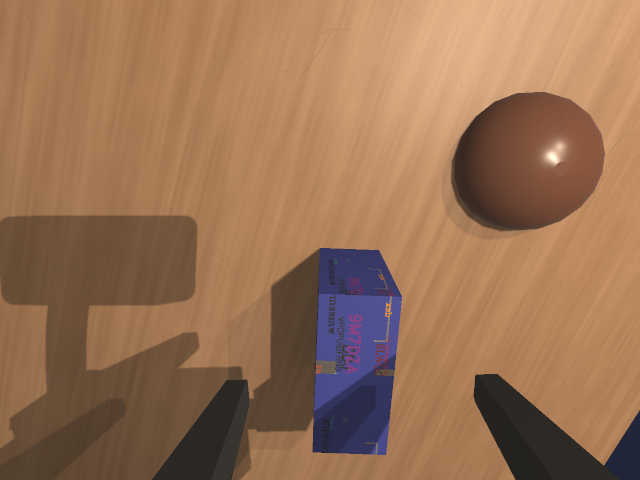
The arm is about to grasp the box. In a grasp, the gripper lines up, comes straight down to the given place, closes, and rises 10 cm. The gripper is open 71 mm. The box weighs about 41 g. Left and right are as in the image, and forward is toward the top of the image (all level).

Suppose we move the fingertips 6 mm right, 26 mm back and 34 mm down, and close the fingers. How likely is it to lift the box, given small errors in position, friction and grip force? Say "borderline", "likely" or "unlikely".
unlikely

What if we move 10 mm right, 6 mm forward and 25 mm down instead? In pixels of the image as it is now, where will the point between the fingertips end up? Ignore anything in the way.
(381, 330)

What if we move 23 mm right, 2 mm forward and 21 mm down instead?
(418, 346)

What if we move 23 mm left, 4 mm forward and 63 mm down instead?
(298, 296)
